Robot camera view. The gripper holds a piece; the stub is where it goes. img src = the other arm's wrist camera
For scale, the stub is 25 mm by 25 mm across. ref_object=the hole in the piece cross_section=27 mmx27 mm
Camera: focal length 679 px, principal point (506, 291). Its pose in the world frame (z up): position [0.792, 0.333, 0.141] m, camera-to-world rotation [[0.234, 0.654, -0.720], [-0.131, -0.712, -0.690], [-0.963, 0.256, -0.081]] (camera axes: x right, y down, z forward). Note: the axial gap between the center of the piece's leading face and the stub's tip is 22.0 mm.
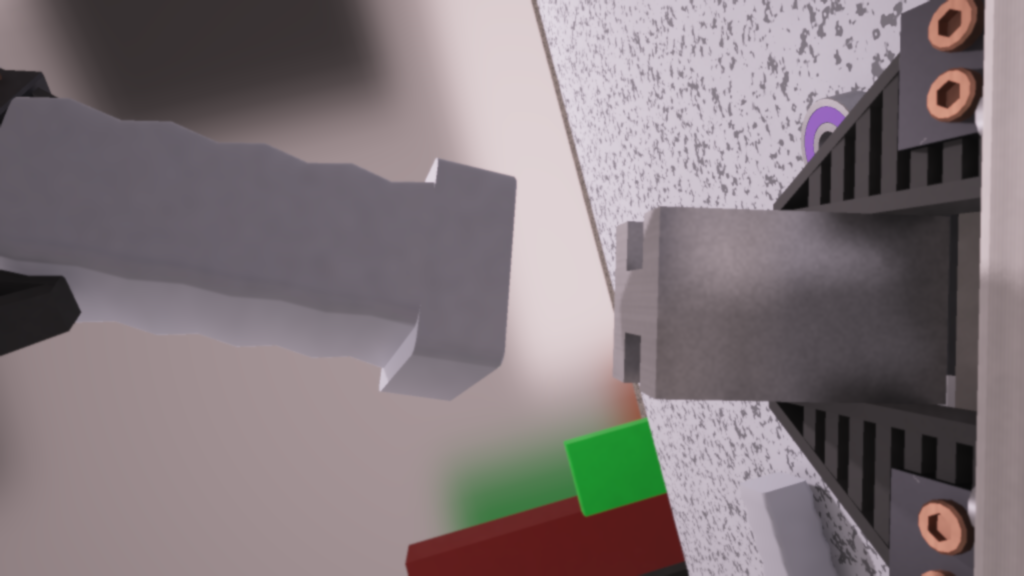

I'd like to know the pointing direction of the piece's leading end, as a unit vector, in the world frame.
[0.14, -0.44, -0.89]
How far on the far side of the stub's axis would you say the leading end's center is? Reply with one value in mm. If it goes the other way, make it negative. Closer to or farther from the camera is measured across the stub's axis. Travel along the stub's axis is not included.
18.6
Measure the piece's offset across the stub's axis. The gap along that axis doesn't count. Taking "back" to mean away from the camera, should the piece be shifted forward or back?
forward
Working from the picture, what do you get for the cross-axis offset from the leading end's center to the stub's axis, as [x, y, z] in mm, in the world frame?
[13.7, 12.5, 0.4]
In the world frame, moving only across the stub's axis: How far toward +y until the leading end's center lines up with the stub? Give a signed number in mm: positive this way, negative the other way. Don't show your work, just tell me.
12.5
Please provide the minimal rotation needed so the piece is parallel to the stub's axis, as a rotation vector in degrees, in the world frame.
[15, -3, 4]
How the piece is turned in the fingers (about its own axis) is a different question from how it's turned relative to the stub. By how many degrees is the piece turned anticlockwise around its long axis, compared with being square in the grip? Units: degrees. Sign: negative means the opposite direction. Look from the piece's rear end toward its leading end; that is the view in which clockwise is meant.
-28
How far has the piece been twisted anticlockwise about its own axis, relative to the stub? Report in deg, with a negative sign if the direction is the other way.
20
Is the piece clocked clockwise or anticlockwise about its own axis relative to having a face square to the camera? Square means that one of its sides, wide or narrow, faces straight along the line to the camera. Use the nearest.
Anticlockwise
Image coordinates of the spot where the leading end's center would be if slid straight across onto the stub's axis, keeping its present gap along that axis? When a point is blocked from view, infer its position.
(484, 298)
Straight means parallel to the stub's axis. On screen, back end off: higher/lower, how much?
Higher, 9°
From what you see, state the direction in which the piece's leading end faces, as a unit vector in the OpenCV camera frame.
[0.94, 0.18, 0.28]
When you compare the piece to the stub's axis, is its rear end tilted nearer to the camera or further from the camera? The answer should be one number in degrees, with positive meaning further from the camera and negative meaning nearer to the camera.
-13
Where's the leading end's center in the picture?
(481, 295)
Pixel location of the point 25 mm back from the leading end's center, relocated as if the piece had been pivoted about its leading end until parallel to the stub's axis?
(334, 291)
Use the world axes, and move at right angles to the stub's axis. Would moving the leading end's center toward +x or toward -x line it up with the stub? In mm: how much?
13.7 mm +x
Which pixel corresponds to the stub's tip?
(633, 301)
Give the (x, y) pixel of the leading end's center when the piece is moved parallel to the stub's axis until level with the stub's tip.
(606, 299)
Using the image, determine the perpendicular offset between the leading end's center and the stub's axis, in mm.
18.6
